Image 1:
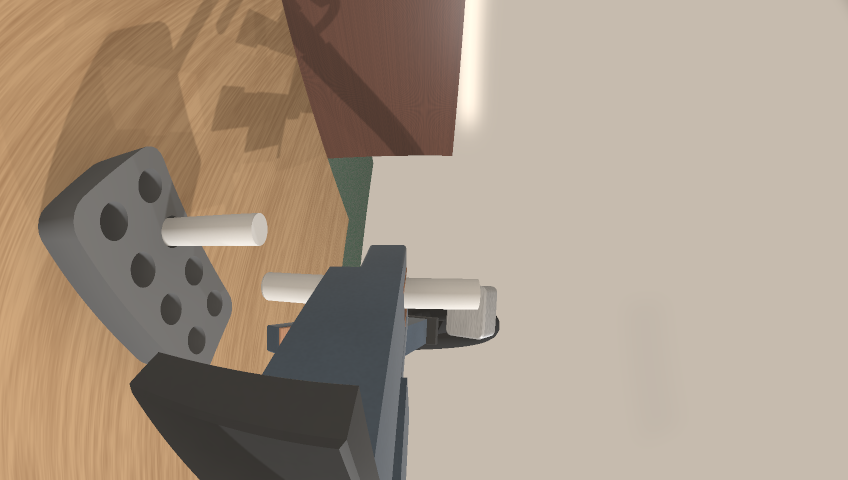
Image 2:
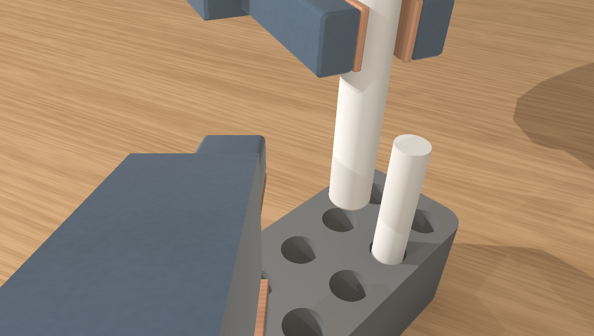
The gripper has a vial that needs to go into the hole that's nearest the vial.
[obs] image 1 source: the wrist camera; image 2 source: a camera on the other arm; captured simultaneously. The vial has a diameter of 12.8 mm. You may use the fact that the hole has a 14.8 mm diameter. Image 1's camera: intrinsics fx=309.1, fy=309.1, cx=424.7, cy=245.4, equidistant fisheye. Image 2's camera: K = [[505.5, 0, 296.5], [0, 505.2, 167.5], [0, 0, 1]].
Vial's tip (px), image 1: [267, 286]
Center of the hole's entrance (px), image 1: [194, 270]
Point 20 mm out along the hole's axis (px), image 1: [223, 272]
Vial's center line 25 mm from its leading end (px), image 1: [317, 289]
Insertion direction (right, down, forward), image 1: [-1.00, 0.00, 0.00]
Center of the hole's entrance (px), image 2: [349, 285]
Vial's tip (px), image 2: [349, 198]
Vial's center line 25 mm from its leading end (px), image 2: [357, 130]
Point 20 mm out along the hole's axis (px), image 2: [355, 247]
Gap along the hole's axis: 44.0 mm
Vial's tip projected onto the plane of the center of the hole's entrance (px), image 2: [335, 290]
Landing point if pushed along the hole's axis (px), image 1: [197, 281]
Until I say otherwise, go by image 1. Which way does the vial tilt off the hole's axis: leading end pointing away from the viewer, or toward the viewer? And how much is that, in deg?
1 deg toward
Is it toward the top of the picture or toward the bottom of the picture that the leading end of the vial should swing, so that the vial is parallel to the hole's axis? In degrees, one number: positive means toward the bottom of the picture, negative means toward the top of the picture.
1
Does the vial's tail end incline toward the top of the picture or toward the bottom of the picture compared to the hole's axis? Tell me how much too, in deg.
1 deg down
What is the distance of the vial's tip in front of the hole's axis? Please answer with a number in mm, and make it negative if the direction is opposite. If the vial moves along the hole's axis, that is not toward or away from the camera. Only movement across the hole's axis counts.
-2.5
